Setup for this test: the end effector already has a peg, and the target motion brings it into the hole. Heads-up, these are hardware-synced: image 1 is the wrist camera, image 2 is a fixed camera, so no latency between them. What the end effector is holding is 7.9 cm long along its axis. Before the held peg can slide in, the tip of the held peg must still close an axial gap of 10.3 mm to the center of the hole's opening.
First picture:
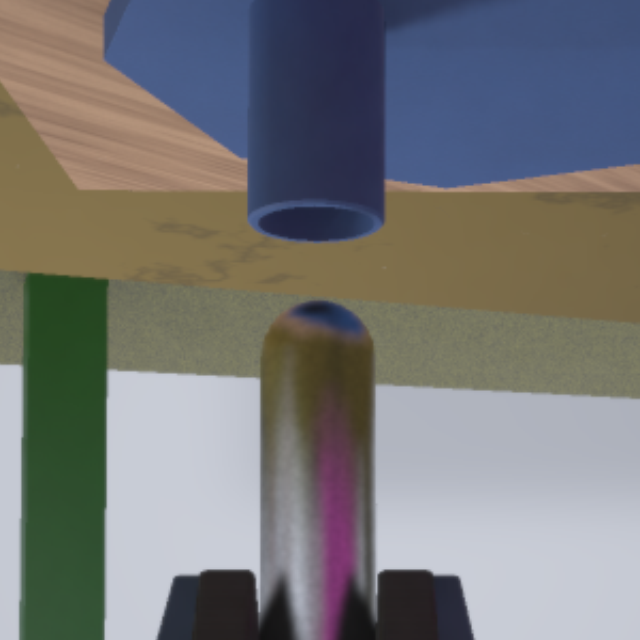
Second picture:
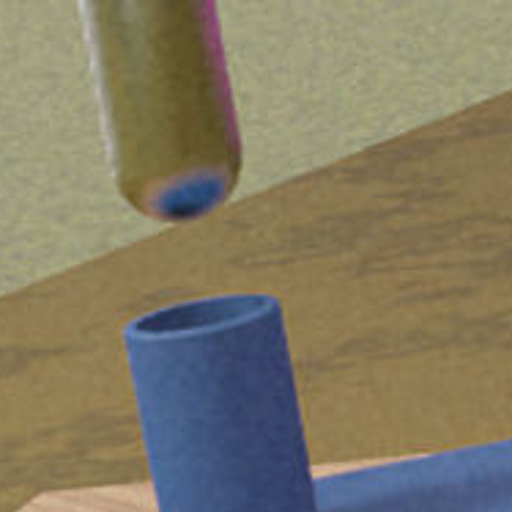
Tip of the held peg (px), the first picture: (318, 302)
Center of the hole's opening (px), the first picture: (316, 224)
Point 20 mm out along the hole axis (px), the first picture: (316, 379)
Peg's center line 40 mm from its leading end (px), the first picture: (317, 618)
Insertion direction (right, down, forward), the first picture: [0.00, -1.00, 0.04]
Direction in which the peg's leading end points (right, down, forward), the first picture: [0.00, -1.00, 0.05]
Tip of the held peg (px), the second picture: (188, 220)
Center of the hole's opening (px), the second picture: (201, 314)
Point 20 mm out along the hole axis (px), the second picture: (167, 135)
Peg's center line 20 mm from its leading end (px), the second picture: (154, 39)
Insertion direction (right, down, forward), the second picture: [0.19, 0.94, 0.29]
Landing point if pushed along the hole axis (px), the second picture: (205, 312)
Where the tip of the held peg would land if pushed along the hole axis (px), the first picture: (318, 222)
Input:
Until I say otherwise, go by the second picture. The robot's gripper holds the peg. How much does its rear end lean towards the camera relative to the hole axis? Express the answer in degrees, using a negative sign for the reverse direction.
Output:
0
